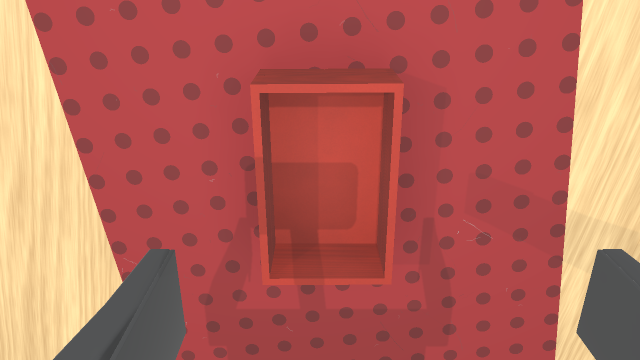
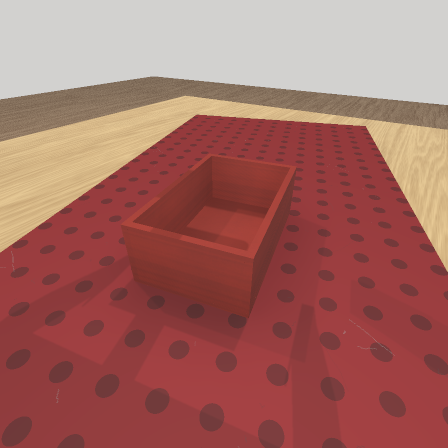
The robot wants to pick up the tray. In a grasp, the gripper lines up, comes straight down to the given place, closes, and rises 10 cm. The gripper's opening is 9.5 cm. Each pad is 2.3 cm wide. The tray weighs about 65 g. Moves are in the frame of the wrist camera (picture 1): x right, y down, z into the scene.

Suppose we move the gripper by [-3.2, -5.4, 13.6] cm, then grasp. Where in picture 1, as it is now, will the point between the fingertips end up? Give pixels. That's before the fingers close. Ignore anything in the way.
[287, 126]

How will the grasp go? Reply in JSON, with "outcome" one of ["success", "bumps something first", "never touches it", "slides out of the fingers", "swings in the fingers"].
{"outcome": "bumps something first"}
